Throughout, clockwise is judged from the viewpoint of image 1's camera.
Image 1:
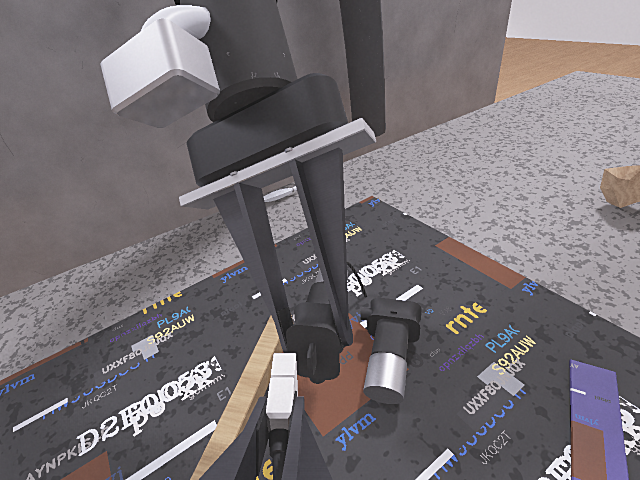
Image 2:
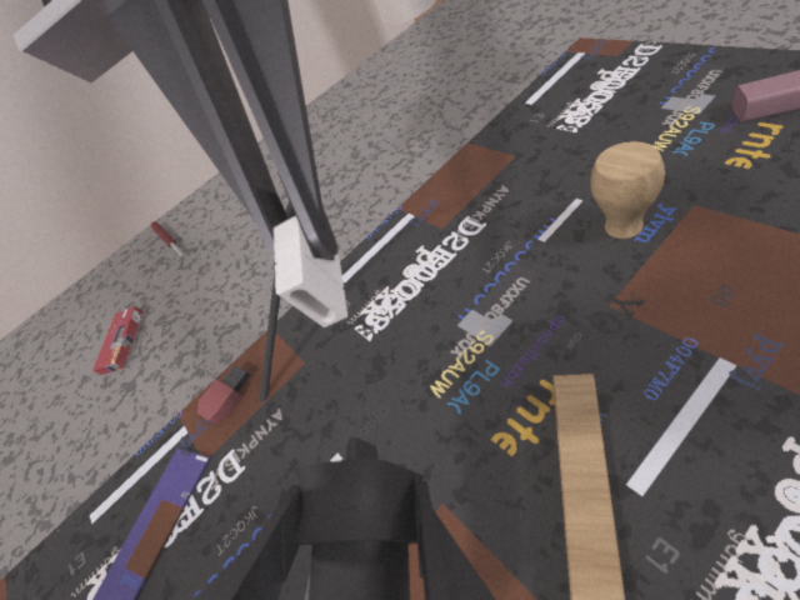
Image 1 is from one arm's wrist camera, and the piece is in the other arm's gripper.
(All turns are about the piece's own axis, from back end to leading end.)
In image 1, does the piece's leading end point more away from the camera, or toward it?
Toward
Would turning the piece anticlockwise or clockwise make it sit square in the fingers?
Anticlockwise
